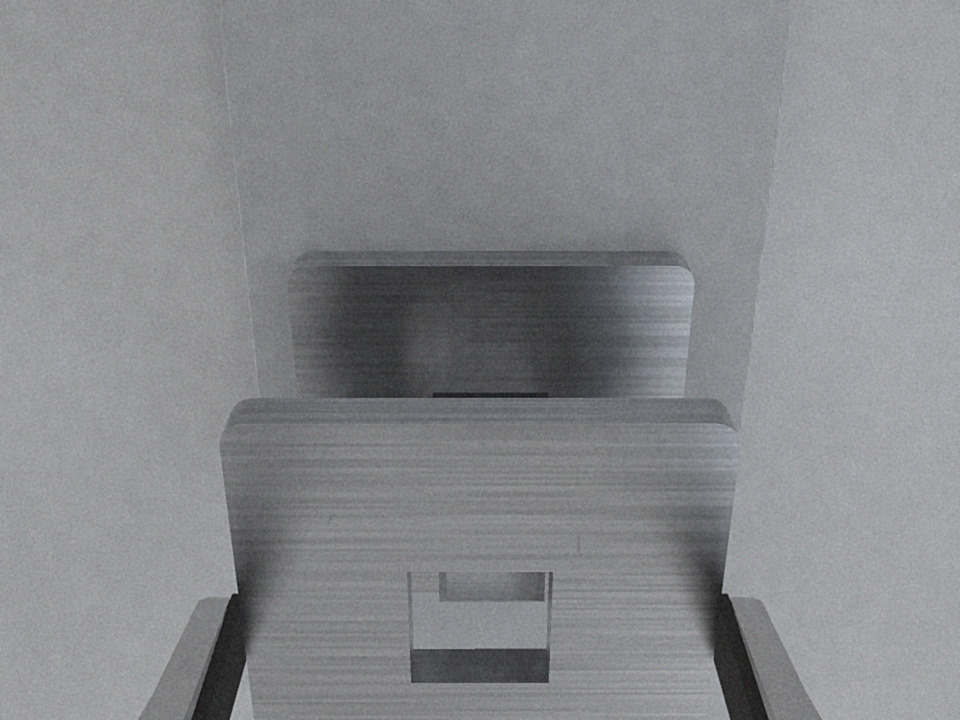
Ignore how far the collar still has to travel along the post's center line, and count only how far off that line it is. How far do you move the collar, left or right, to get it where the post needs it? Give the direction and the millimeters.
1.4 mm right
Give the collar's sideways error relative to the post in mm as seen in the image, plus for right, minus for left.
-1.4 mm
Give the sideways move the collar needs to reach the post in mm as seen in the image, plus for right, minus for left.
+1.4 mm
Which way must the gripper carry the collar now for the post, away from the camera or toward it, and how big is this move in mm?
Toward the camera, 2.4 mm.
